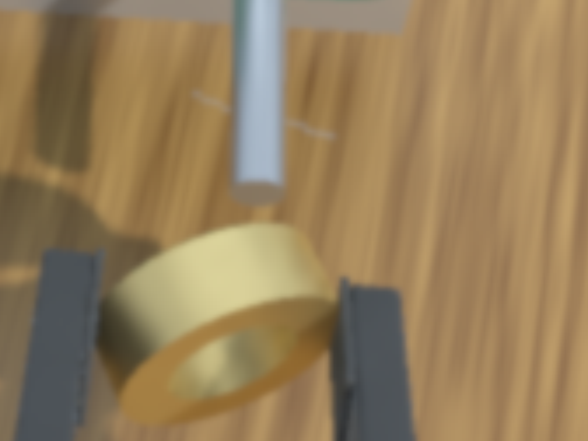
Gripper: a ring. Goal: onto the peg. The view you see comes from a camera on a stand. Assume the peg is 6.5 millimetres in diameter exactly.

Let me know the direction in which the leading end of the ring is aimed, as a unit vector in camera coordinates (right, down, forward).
[-0.35, -0.77, 0.53]

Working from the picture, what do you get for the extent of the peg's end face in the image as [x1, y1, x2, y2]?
[229, 179, 285, 206]

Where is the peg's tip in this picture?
(257, 193)

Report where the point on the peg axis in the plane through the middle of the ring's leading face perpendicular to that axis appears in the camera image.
(256, 298)

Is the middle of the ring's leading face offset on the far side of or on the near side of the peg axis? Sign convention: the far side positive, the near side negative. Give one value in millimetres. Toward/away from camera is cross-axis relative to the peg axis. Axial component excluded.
-2.2

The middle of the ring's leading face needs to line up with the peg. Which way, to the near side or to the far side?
Far side

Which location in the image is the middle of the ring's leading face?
(199, 288)

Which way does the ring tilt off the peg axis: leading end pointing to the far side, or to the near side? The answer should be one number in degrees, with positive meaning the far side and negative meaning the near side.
0

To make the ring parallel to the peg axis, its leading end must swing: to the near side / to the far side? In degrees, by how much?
0 deg

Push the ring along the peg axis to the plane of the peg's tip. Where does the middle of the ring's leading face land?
(202, 182)

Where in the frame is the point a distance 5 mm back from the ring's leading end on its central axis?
(217, 327)

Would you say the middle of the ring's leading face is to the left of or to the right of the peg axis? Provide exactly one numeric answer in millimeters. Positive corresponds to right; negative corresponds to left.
-6.3

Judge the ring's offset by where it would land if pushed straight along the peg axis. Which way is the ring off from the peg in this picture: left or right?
left

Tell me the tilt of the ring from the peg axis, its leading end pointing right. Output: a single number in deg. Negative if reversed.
-23
